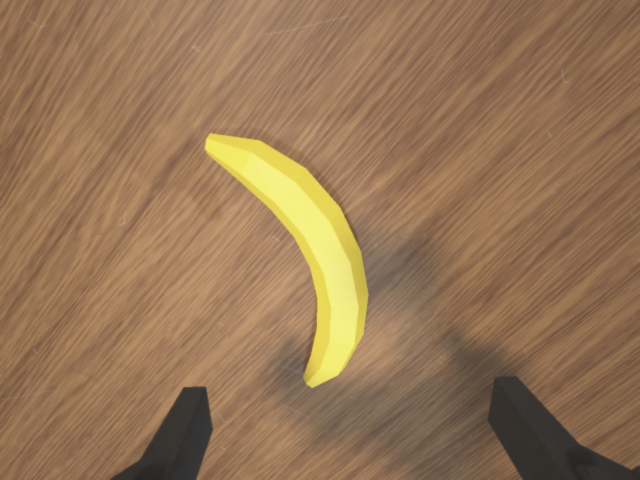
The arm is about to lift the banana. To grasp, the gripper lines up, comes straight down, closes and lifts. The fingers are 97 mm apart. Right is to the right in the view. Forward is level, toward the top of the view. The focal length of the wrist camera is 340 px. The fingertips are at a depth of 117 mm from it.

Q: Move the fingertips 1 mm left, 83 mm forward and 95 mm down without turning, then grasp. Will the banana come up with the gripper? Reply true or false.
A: false
